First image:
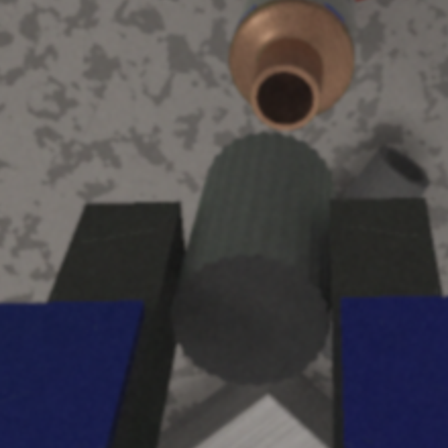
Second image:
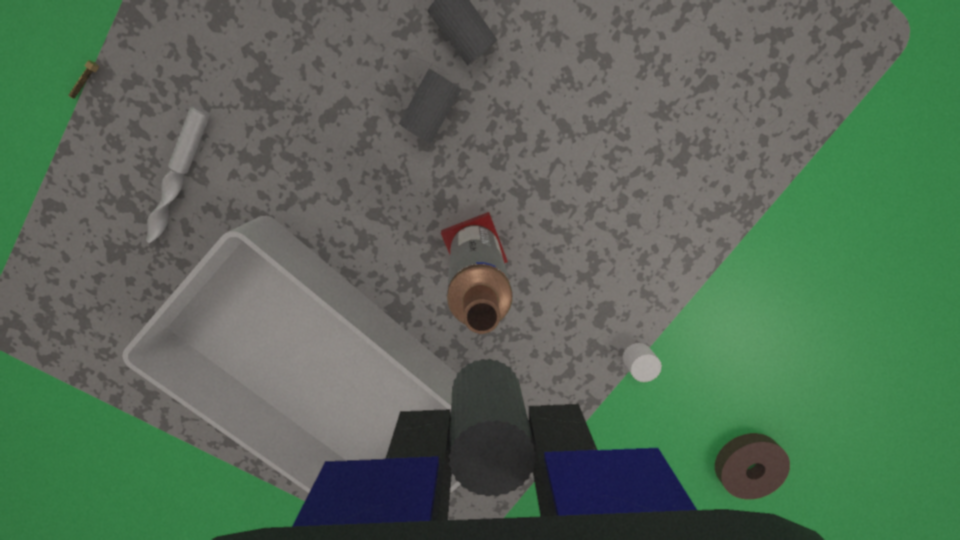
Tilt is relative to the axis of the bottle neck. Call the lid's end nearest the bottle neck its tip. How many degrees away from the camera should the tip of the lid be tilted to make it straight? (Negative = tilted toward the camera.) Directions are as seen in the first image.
3°
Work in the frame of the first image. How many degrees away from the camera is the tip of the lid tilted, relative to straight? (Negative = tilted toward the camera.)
-3°
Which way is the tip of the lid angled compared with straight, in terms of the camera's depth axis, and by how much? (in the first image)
Toward the camera, 3°
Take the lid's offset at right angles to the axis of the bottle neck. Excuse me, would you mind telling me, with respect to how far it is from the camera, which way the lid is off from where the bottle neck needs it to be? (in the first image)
Too near the camera
